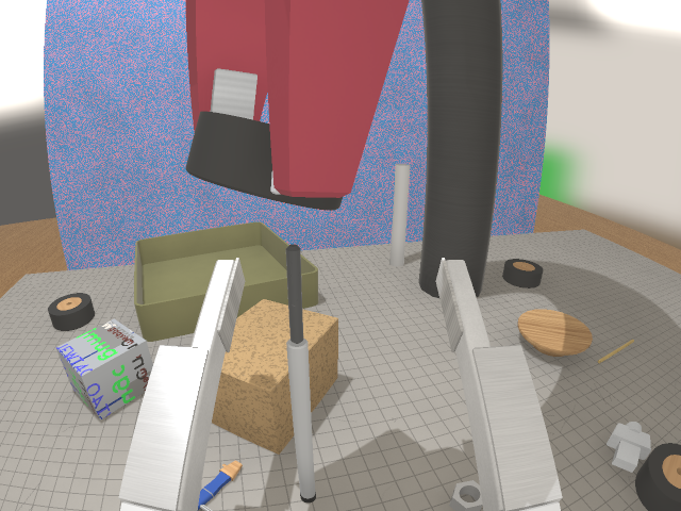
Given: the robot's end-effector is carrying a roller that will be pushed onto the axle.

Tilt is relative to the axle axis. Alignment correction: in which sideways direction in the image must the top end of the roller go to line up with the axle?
Left
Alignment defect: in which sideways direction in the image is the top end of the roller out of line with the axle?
Right
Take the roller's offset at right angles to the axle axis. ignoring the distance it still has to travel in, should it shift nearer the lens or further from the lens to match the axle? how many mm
nearer the lens, 4.3 mm
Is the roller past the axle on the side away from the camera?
Yes
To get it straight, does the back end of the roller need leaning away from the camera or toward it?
Toward the camera
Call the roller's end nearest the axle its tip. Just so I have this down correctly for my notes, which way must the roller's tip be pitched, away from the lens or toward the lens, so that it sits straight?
Away
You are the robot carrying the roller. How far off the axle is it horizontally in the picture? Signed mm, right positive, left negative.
-8.6 mm
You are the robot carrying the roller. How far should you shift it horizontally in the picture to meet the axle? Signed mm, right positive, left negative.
+8.6 mm
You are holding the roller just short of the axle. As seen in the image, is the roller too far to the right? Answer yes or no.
No
